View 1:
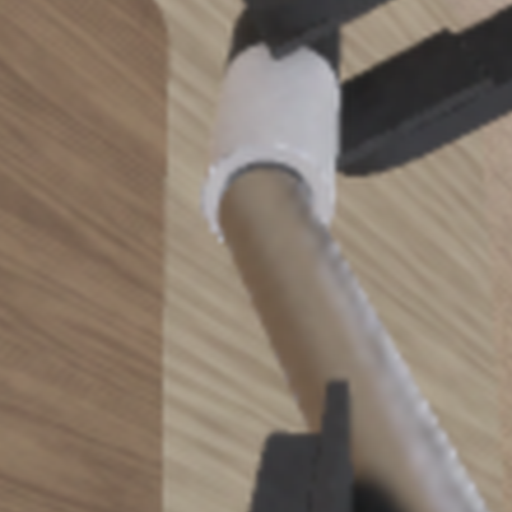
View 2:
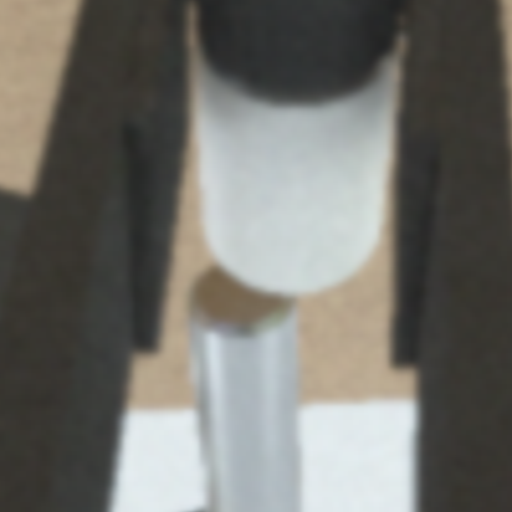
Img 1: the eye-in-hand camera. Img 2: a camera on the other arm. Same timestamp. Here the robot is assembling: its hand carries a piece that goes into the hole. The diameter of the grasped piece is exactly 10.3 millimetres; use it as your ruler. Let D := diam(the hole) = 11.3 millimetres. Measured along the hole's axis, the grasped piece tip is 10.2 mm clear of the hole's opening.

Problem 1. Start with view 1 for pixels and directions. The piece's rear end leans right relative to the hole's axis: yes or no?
yes
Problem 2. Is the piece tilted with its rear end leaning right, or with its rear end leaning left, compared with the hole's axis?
right
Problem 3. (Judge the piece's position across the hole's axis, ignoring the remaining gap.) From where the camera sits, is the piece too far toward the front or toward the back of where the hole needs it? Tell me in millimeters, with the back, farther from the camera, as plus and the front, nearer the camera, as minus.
-5 mm
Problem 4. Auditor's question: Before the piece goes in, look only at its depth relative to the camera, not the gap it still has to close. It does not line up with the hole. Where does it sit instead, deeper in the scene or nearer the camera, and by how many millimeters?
Nearer the camera, 5 mm
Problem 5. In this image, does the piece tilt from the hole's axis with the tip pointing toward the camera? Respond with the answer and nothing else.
no
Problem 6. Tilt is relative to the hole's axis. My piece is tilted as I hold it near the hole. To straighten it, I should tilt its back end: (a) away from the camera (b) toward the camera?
a
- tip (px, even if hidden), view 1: (261, 208)
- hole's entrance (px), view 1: (266, 202)
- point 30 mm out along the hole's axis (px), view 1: (249, 348)
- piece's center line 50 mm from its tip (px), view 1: (387, 457)
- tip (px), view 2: (240, 291)
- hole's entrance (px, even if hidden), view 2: (291, 217)
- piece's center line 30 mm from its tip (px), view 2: (252, 488)
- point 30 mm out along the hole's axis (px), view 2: (287, 363)
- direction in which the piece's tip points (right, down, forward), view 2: [-0.05, -0.80, -0.60]
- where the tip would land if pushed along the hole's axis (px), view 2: (239, 237)
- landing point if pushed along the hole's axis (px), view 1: (267, 165)
